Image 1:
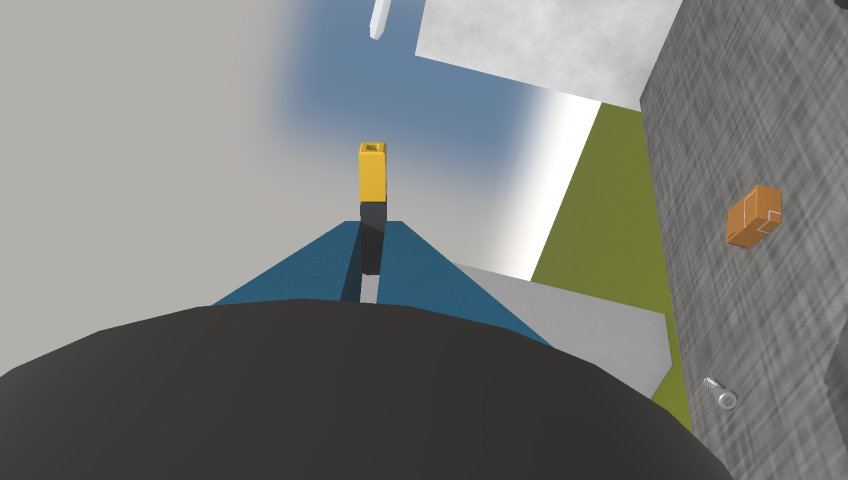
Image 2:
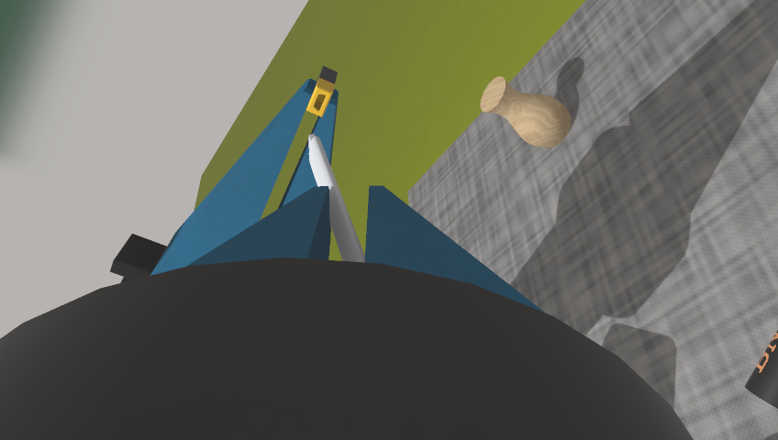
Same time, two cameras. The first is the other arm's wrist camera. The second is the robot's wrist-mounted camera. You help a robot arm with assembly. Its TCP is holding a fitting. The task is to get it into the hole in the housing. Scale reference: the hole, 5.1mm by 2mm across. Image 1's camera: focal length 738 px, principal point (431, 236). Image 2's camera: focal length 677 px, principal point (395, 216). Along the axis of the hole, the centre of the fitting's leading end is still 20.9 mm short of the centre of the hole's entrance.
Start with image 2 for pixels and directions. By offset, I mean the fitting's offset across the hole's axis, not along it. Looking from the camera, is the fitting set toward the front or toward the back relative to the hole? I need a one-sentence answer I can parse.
It is set toward the back.

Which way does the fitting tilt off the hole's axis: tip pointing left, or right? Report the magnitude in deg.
left, 15°

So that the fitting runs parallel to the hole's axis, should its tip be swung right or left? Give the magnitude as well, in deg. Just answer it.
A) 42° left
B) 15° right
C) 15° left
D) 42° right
B

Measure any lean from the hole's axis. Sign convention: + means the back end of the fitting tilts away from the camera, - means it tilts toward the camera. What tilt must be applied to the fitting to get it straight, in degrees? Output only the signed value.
-2

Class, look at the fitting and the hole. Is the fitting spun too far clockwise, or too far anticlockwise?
anticlockwise

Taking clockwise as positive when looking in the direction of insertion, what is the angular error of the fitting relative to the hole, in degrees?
-22°
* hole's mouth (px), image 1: (372, 147)
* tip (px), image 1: (373, 38)
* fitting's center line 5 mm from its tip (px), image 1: (380, 9)
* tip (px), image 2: (310, 138)
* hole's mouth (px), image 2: (319, 102)
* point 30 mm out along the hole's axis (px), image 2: (309, 136)
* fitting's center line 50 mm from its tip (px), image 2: (348, 244)
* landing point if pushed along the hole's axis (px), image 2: (317, 114)
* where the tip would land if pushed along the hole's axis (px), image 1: (375, 152)
